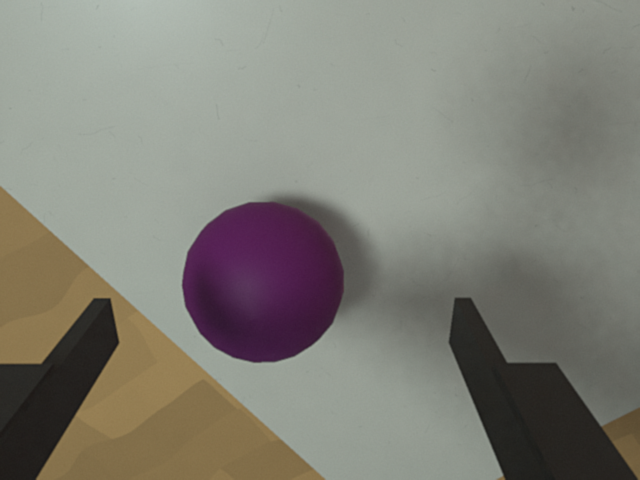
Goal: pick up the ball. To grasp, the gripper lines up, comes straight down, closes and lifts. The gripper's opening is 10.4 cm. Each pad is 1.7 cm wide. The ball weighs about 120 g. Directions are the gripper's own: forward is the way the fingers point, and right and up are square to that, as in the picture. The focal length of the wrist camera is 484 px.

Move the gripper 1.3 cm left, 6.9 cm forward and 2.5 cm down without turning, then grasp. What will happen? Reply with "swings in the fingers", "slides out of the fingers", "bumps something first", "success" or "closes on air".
success

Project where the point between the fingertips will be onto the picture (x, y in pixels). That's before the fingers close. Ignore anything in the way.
(265, 281)

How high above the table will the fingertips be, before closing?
3.4 cm
